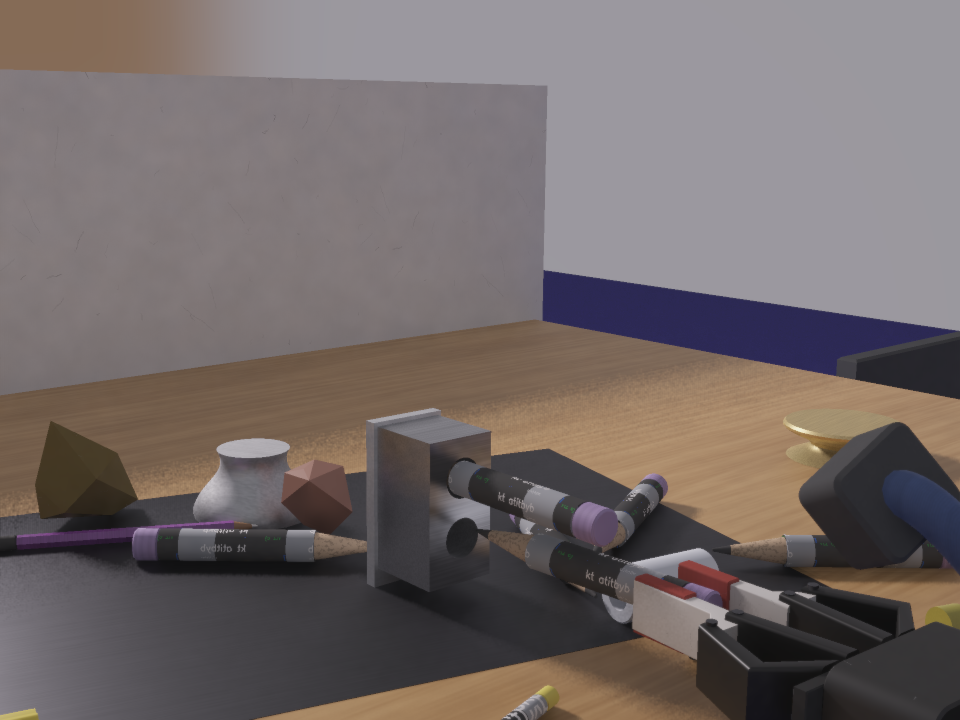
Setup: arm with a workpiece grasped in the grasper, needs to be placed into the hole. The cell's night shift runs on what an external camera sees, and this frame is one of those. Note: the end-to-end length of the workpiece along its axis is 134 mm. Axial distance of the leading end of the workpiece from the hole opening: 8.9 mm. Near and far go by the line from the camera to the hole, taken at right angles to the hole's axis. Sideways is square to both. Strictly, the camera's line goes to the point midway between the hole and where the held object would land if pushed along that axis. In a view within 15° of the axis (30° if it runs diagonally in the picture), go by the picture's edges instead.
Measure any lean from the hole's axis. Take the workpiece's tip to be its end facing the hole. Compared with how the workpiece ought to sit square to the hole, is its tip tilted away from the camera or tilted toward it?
Toward it

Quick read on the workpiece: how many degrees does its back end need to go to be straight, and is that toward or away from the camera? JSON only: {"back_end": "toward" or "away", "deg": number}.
{"back_end": "toward", "deg": 5.1}

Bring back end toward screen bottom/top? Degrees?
Toward screen bottom, 1.8°
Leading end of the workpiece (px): (477, 530)
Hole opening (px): (462, 538)
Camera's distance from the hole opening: 61.7 cm
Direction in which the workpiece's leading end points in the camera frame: [-0.73, -0.16, 0.67]
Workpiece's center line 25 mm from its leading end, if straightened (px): (512, 544)
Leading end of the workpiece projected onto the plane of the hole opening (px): (465, 525)
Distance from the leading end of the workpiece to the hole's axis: 6.2 mm
